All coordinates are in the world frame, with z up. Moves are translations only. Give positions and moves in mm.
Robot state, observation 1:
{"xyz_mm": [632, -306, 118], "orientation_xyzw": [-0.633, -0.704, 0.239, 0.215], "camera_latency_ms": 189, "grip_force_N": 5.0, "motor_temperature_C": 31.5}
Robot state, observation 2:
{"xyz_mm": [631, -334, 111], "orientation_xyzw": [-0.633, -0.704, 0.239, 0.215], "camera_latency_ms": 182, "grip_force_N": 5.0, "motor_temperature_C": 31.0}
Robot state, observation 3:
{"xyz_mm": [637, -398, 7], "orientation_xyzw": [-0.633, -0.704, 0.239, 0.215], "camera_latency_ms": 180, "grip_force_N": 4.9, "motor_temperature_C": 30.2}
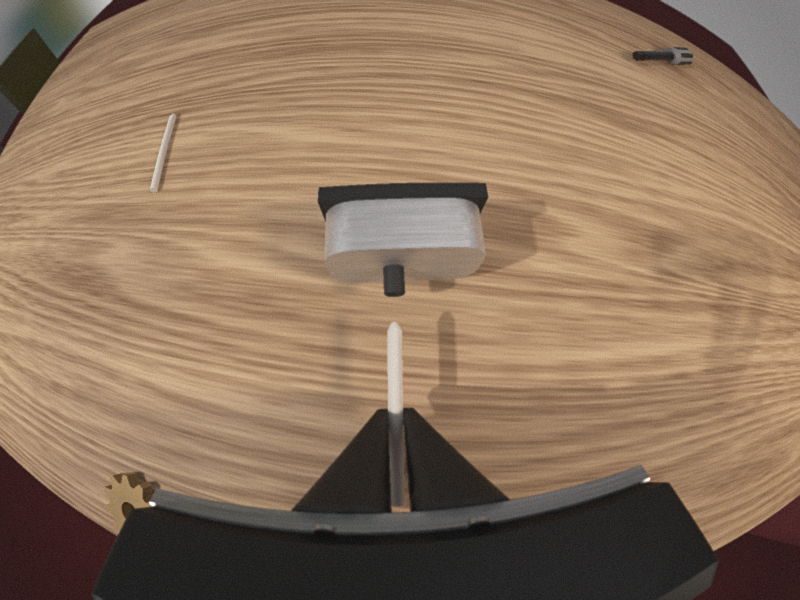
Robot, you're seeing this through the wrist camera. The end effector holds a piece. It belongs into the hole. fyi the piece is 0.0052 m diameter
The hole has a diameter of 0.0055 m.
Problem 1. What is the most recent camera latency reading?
180 ms

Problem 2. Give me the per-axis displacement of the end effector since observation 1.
[5, -92, -111]
